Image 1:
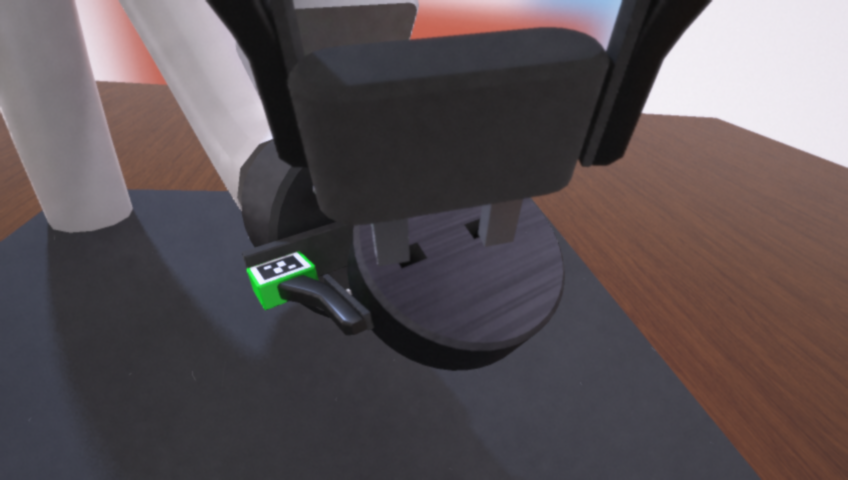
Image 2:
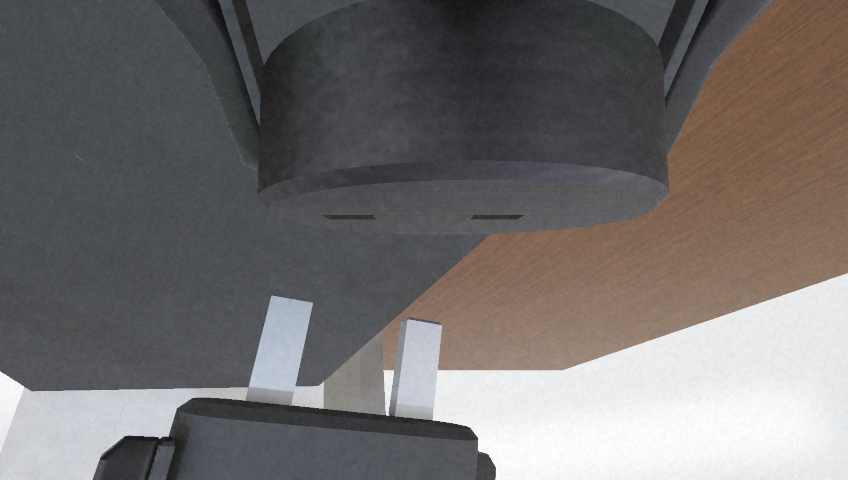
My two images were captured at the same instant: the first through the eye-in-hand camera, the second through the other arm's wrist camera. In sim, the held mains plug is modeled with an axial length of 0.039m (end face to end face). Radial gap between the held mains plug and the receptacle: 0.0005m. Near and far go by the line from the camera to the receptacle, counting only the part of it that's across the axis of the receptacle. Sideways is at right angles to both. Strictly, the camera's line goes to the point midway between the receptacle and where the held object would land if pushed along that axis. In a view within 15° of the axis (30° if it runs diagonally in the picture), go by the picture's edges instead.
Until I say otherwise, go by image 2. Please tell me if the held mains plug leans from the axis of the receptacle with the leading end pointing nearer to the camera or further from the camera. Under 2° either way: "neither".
Further
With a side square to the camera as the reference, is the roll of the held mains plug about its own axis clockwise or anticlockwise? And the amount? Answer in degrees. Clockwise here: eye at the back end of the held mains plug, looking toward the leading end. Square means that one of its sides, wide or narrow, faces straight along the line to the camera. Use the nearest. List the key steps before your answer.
Across its leading end, its midline runs from [272, 294] to [438, 323]
Square to the camera, that would run from [273, 297] to [442, 321]
So it's rolled about 10° clockwise
So: Clockwise, 10°
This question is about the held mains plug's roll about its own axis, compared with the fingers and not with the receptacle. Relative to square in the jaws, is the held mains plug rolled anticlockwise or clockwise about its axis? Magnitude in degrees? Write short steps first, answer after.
Across its leading end, its midline runs from [272, 294] to [438, 323]
Square in the fingers, that would run from [274, 291] to [429, 325]
So it's rolled about 13° anticlockwise
So: Anticlockwise, 13°
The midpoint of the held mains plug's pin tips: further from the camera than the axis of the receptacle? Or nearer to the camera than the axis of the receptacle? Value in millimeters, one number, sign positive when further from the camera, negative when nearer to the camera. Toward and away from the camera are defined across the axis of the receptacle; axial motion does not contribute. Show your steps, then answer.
Image 2: leading end at [360, 309], receptacle at [423, 217]
Image 1: leading end at [444, 248], receptacle at [446, 240]
Let g be the gap along the axis, d the offset away from image 2's camera, and s the offset to the right in image 2
s ≈ -9.9 mm
In image 2 it looks 15.5 mm out along the axis: 0.99 g + 0.13 d + 0.01 s = 15.5
In image 1 it looks 0.5 mm across the axis (right is positive): 0.78 d + 0.63 s = 0.5
Solving: g = 14.6 mm, d = 8.6 mm
So: +8.6
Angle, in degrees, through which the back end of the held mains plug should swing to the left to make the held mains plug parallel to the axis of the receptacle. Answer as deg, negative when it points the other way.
-8
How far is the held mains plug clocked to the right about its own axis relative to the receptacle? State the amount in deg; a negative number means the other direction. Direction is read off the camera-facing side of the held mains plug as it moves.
+19
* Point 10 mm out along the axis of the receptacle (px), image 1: [458, 217]
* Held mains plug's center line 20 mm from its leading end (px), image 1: [449, 169]
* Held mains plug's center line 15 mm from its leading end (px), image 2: [343, 405]
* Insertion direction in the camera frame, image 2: [0.00, -1.00, 0.08]
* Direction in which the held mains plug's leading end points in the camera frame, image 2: [0.12, -0.93, 0.34]
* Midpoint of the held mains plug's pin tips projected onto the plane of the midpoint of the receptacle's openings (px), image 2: [361, 223]
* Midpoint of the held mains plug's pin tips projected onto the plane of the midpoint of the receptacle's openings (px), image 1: [427, 280]
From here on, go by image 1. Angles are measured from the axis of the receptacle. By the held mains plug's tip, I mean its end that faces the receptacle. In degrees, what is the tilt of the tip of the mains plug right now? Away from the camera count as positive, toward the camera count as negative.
-3°
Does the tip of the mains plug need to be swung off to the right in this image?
No.
